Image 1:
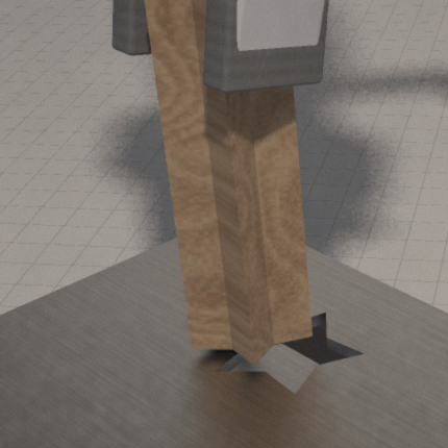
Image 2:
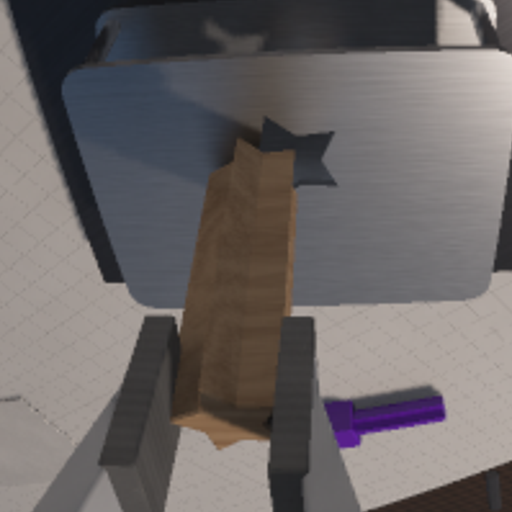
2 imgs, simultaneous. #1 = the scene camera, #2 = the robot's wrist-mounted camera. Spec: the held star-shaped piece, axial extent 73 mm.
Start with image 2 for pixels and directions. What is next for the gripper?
Shift the held star-shaped piece 7.7 mm to the right and 3.6 mm nearer to the camera. Then slide it straight in.
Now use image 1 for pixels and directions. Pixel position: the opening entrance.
(287, 349)
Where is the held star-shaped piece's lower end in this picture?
(252, 334)
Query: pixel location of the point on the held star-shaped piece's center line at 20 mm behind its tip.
(242, 246)
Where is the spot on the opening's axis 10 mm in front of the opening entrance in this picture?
(284, 306)
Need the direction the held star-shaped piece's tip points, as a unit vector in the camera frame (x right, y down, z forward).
[0.02, 0.87, 0.50]
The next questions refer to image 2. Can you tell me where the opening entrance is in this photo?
(288, 161)
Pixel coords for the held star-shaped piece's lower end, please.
(257, 171)
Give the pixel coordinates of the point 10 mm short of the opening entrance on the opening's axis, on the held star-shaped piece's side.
(286, 186)
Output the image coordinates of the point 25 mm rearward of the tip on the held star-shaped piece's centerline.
(248, 241)
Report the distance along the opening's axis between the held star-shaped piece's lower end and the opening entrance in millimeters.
1.1 mm
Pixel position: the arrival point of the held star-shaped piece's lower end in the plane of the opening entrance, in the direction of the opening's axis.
(257, 169)
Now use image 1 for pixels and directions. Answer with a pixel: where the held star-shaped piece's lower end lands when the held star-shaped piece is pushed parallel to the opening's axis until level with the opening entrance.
(252, 338)
